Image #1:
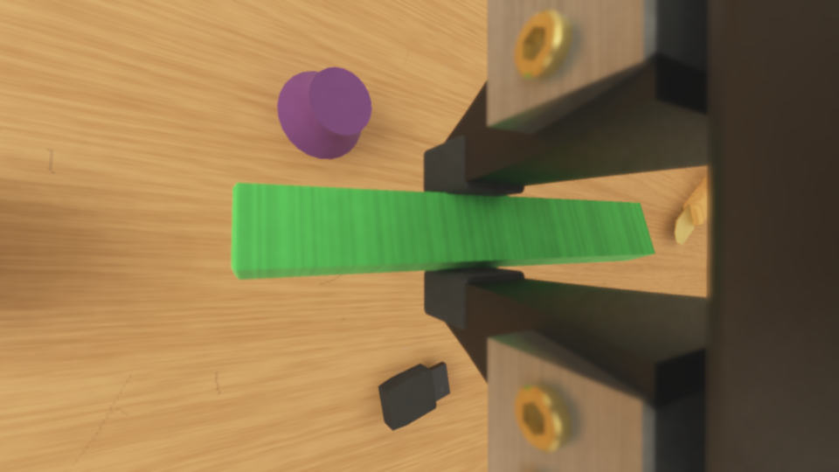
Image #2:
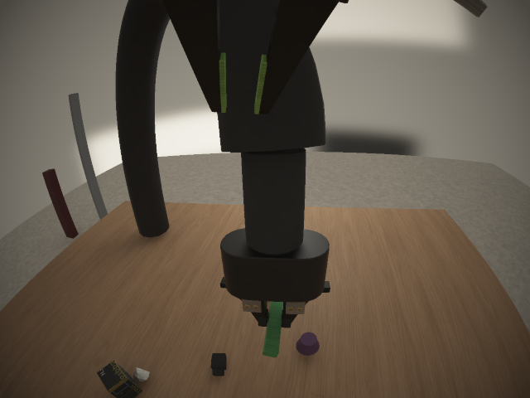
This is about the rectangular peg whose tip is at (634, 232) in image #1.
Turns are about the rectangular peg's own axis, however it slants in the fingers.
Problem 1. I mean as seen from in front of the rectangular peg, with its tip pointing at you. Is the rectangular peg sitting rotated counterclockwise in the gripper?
No
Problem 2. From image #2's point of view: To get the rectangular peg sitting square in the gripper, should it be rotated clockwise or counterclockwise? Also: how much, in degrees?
Counterclockwise, 17°
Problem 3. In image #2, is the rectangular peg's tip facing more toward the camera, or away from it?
Toward
